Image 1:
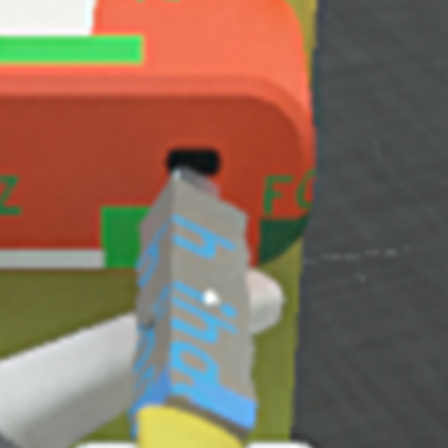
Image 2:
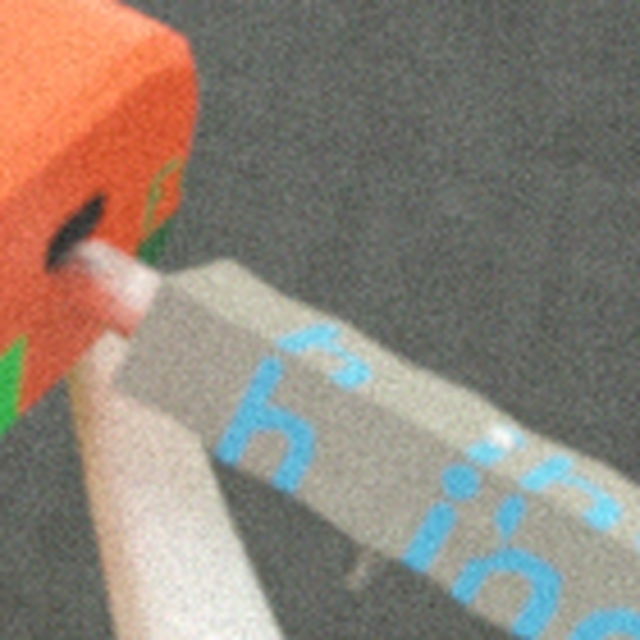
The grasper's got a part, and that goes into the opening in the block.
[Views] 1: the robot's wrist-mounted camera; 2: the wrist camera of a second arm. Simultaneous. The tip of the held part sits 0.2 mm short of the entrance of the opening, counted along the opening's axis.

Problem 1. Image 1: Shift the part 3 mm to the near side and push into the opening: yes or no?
No. Turn the part 31° counterclockwise, as seen from its back end. Then make that move, and slide it straight in.
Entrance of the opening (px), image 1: (193, 162)
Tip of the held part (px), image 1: (192, 186)
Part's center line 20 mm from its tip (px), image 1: (192, 284)
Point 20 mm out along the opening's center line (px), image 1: (193, 259)
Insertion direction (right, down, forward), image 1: [0.00, -0.68, 0.73]
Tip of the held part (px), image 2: (72, 267)
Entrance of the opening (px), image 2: (75, 231)
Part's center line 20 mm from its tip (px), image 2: (349, 427)
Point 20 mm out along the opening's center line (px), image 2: (358, 391)
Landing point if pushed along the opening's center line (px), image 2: (70, 266)
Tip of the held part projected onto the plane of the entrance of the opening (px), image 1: (192, 185)
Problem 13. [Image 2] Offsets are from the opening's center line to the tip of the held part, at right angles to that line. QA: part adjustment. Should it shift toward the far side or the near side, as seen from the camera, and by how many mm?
Near side, 2 mm
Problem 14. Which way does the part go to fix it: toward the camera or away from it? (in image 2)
Toward the camera, 2 mm.
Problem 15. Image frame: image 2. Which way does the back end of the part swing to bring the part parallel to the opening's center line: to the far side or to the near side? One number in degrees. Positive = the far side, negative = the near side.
0
